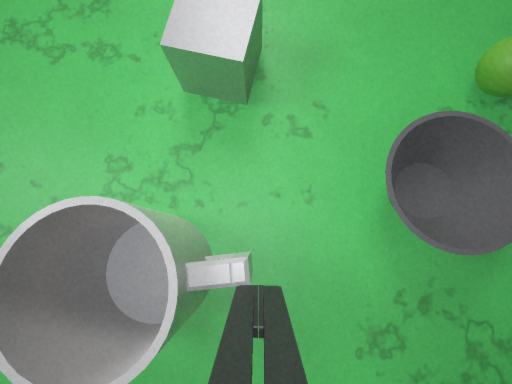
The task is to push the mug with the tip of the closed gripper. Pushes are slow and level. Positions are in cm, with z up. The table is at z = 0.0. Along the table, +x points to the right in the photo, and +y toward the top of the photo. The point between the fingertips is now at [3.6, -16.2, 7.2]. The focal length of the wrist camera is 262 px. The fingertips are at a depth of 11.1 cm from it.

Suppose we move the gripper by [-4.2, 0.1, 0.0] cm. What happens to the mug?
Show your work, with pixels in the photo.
The push goes from [258, 289] to [159, 287].
In the photo, it goes mostly left.
The center of mass is at [146, 274]. Projected to the push's height, it's at [109, 286].
The push's line passes through the center of mass.
Pushing left, through the center of mass, slides it with almost no turn.
Answer: It slides along with almost no turn.

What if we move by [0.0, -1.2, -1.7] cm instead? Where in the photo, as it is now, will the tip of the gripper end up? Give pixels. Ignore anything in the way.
[258, 308]

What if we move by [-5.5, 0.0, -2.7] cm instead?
[154, 279]

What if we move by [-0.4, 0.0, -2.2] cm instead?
[251, 281]

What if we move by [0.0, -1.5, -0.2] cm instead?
[258, 325]
